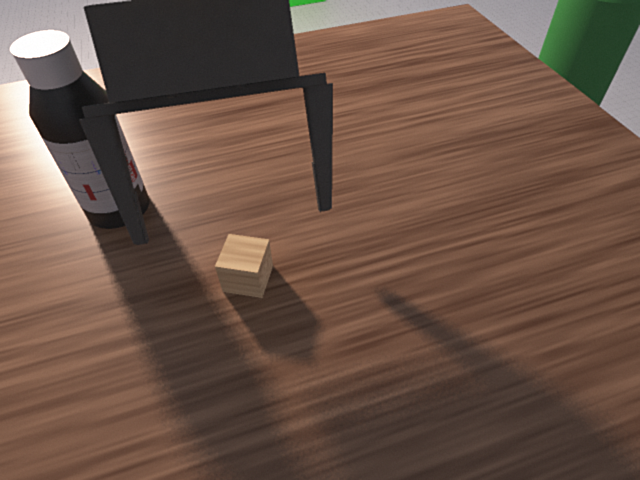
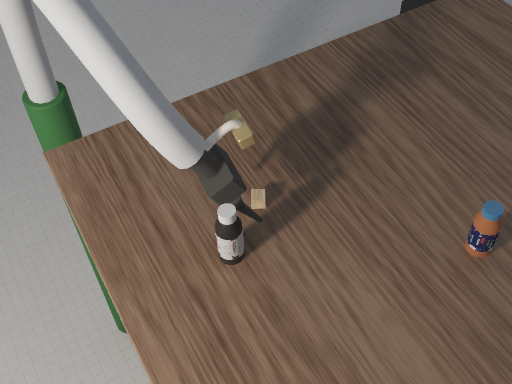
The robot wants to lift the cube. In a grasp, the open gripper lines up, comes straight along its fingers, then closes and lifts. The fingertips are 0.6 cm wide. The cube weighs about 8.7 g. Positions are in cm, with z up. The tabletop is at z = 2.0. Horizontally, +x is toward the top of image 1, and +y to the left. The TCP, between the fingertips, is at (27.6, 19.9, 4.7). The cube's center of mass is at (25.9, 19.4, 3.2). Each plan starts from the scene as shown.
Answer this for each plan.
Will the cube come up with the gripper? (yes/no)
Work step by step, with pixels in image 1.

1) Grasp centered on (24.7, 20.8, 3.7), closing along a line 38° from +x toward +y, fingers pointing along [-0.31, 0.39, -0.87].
Open fingertips: (175, 225) and (266, 338)
Their height above the table: 1.7 cm
Way in: clear.
The fingers overlap it by 1.0 cm from their tips.
They meet a corner or a slope.
That's too steep for friction to hold.
Answer: no

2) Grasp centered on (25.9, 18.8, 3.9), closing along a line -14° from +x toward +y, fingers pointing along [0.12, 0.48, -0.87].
Open fingertips: (221, 333) and (280, 199)
Their height above the table: 1.9 cm
Way in: clear.
The fingers overlap it by 0.8 cm from their tips.
Width at the pads: 2.4 cm
Once gripped, the pads press on it head-on.
Weight: about 8.7 g
Center of mass: (245, 265)
The pads can hold that.
Answer: yes

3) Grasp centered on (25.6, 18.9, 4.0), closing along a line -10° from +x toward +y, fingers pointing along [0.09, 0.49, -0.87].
Open fingertips: (224, 339) and (271, 200)
Their height above the table: 2.0 cm
Way in: clear.
The fingers overlap it by 0.7 cm from their tips.
Width at the pads: 2.4 cm
Once gripped, the pads press on it head-on.
Weight: about 8.7 g
Center of mass: (245, 265)
The pads can hold that.
Answer: yes
